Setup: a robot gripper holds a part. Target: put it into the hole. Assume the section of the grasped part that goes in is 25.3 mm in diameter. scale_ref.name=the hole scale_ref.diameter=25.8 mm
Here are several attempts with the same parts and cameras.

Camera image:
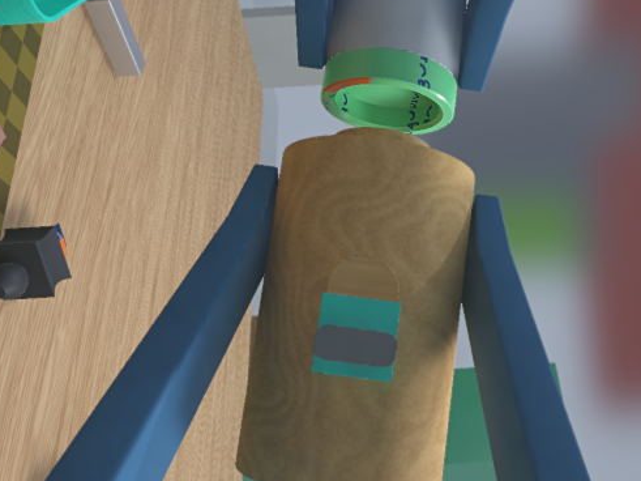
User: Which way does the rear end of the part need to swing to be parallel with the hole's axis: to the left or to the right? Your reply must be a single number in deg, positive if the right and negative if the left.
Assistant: 0
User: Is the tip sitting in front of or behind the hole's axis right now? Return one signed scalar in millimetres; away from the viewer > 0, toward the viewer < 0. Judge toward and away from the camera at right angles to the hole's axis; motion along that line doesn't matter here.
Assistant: 0.0
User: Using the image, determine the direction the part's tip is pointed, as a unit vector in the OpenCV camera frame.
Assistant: [0.13, -0.98, 0.13]

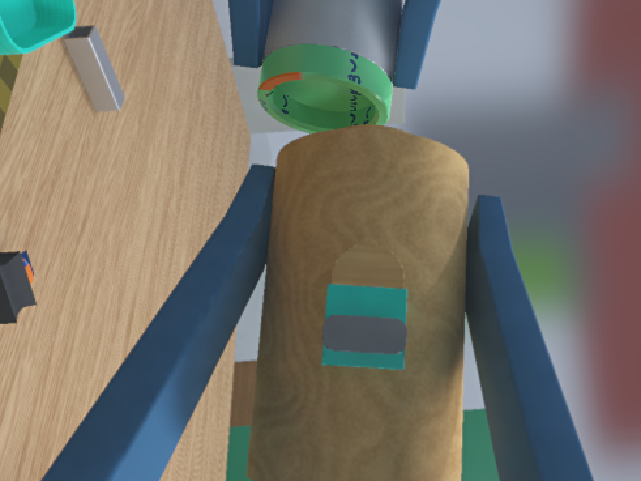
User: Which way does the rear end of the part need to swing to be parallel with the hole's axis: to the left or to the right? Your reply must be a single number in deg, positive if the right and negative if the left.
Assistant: -4
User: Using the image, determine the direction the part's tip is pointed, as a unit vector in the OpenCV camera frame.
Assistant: [0.05, -0.98, 0.20]

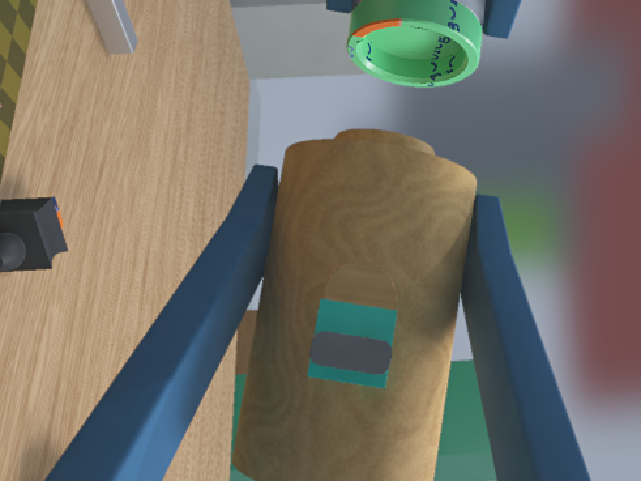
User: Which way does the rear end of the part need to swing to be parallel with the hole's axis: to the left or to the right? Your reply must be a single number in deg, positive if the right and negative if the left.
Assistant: 2
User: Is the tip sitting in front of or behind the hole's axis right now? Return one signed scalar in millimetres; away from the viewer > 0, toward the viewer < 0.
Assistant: -0.2
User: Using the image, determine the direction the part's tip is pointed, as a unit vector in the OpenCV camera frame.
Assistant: [0.16, -0.98, 0.08]

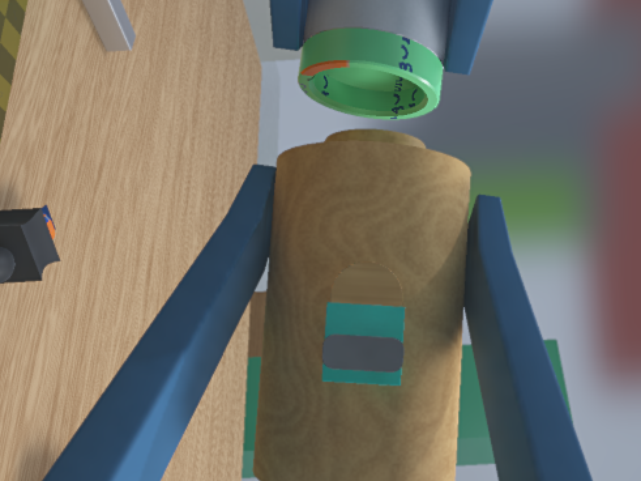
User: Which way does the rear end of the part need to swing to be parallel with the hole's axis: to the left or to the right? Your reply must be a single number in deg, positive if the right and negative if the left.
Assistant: -4
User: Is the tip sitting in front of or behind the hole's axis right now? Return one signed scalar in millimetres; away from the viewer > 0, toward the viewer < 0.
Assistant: 7.0
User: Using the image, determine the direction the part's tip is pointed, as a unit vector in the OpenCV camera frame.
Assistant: [0.06, -0.99, 0.08]

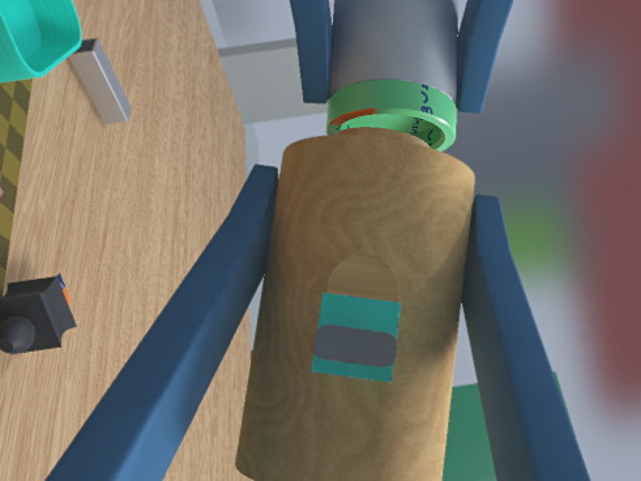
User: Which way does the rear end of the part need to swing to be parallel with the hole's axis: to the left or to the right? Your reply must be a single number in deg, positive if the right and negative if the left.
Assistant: 5
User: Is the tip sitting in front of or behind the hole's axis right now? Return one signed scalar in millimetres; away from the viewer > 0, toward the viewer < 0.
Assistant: -6.0
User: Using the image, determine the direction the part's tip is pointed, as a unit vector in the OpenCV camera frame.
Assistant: [0.13, -0.98, 0.13]

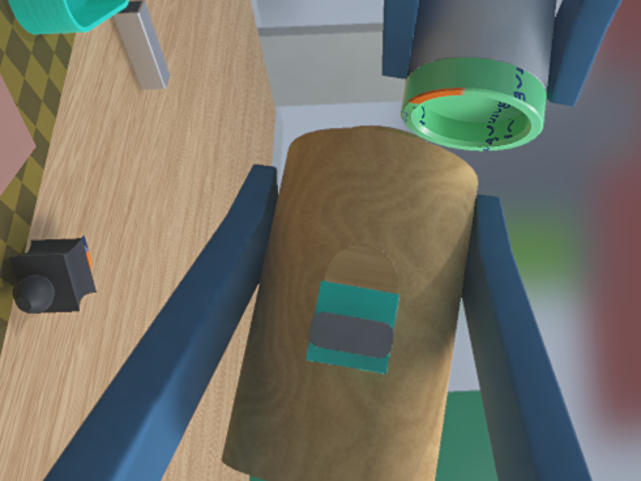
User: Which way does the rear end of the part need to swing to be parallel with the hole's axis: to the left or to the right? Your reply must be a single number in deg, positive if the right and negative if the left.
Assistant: 1
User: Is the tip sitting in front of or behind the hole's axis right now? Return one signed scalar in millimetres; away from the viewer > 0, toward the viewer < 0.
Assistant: 7.3
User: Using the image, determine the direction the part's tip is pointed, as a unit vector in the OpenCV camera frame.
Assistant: [0.17, -0.97, 0.20]

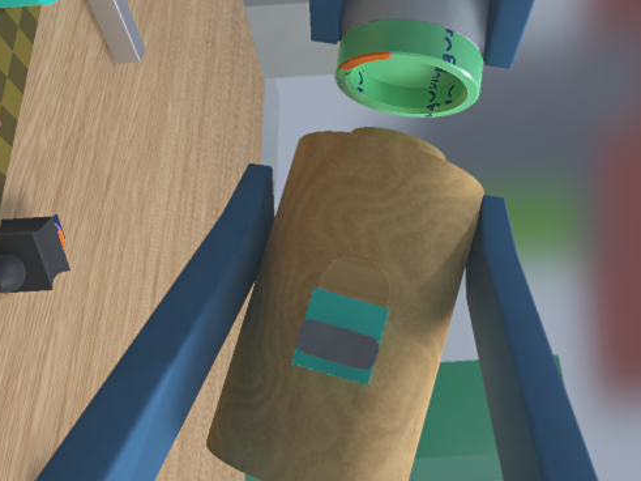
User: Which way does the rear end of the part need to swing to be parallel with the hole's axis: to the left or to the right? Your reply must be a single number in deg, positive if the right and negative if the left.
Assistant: 8
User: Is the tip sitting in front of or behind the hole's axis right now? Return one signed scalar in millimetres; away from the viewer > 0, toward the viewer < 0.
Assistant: 10.9
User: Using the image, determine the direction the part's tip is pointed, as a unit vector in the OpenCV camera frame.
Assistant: [0.27, -0.96, 0.11]

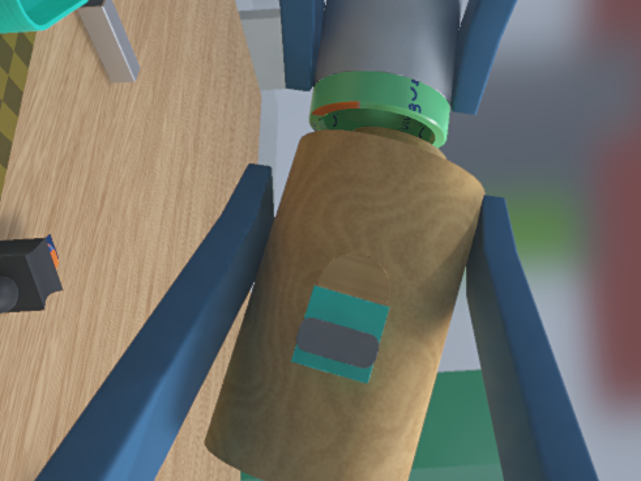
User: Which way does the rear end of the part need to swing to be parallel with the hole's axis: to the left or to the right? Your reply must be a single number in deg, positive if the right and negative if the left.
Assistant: 9
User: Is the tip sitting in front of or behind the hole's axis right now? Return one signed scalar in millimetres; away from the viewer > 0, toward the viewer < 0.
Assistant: 3.7
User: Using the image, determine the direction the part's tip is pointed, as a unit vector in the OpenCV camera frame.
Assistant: [0.28, -0.95, 0.12]
